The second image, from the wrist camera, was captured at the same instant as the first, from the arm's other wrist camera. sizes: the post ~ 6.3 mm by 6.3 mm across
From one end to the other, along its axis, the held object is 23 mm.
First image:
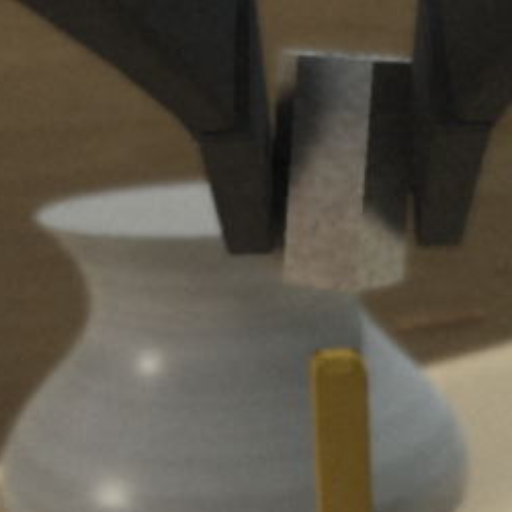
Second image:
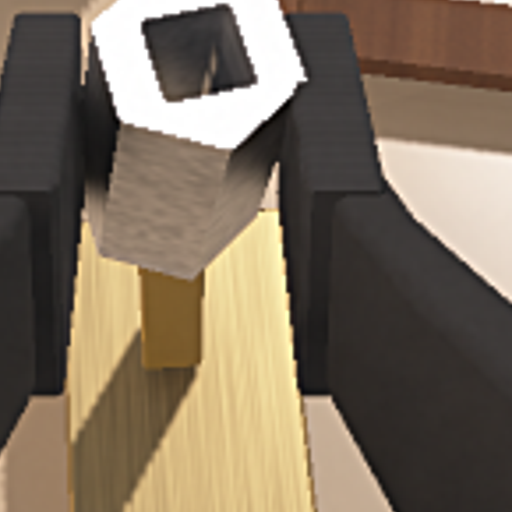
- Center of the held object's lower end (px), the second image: [164, 195]
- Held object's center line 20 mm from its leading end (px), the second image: [193, 73]
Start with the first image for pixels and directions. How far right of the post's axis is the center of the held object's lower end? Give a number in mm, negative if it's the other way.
0
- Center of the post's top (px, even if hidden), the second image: [168, 153]
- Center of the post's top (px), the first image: [337, 353]
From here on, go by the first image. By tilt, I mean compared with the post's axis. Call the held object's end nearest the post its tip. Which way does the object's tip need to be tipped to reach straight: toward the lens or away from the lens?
Toward the lens, by 2°.
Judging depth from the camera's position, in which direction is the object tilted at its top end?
Toward the camera's position
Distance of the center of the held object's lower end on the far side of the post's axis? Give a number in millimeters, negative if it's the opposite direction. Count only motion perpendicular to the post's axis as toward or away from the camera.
-10
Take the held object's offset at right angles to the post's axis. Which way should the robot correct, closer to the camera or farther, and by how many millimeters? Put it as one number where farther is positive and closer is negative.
+10 mm
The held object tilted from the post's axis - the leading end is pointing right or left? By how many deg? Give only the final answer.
Left, 6 deg
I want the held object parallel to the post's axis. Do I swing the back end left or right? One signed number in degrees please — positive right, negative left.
-6
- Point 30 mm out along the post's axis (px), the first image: [327, 96]
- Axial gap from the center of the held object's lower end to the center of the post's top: 12 mm
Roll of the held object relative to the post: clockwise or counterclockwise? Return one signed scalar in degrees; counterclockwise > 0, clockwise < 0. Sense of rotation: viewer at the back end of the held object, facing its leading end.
13
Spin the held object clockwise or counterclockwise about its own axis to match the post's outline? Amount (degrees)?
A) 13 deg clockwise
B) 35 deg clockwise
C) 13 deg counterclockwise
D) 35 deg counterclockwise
A
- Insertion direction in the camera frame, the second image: [0.00, 0.56, 0.83]
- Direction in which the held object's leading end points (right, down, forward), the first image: [-0.07, 0.99, 0.10]
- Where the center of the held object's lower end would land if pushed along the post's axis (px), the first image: [337, 380]
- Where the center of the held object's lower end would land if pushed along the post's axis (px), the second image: [165, 259]
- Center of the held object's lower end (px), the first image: [332, 274]
